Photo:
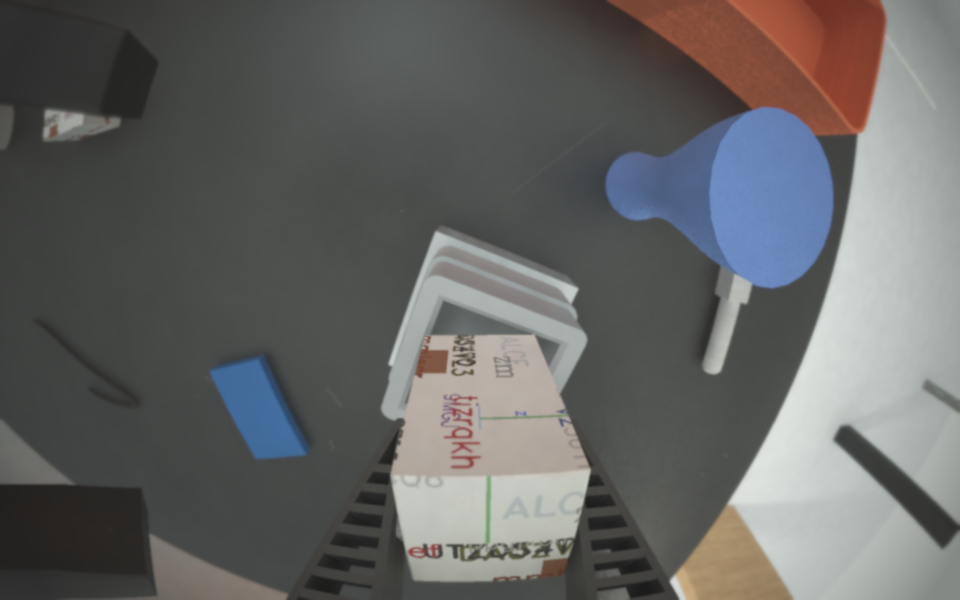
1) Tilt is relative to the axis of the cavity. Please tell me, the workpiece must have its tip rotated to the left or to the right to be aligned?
To the right.
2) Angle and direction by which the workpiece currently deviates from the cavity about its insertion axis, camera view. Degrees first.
21° counterclockwise
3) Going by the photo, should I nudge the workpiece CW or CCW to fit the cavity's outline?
Nudge it 21° CW.
